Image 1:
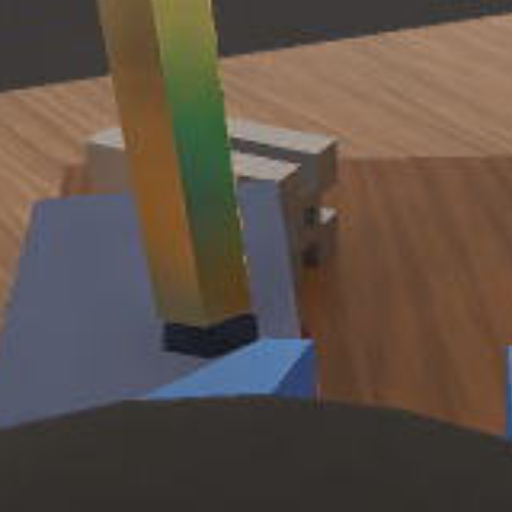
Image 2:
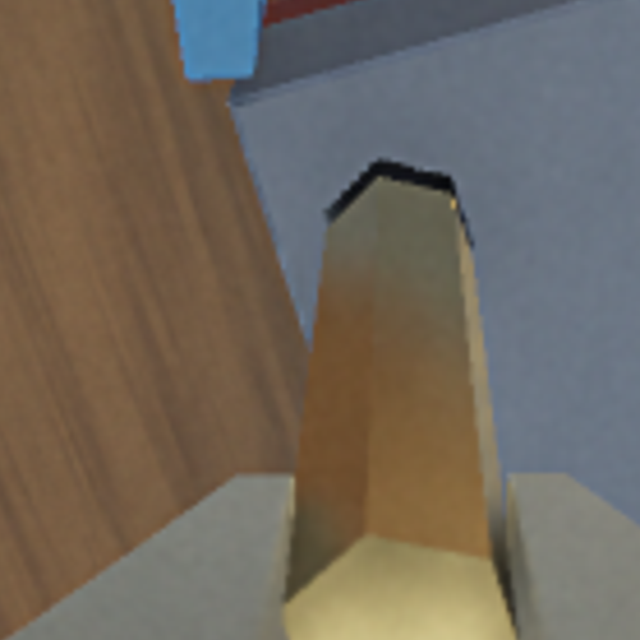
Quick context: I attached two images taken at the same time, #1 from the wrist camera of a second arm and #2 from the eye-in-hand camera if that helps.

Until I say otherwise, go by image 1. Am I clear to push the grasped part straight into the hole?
Yes. It's lined up and straight, so push it straight in.
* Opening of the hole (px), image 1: (210, 331)
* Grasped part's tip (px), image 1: (204, 301)
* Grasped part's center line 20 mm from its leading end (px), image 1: (185, 181)
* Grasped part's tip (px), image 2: (400, 246)
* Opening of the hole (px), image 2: (398, 229)
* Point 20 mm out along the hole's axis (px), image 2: (398, 298)
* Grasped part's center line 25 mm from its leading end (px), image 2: (400, 340)
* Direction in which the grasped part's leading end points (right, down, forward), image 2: [0.01, -0.17, 0.99]
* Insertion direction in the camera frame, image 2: [0.01, -0.17, 0.99]
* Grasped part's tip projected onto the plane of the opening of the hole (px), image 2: (399, 229)
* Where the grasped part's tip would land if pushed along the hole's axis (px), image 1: (209, 331)
